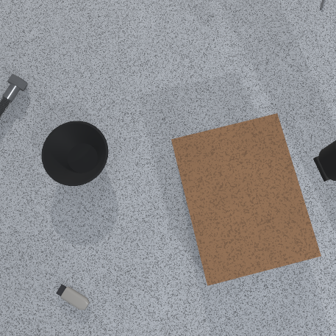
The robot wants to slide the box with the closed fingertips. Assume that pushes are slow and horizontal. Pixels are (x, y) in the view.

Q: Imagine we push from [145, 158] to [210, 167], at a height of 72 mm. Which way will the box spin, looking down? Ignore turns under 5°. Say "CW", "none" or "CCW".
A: CW

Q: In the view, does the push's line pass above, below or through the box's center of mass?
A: Above it

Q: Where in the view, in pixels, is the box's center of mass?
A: [240, 198]

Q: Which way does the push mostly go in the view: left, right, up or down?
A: right
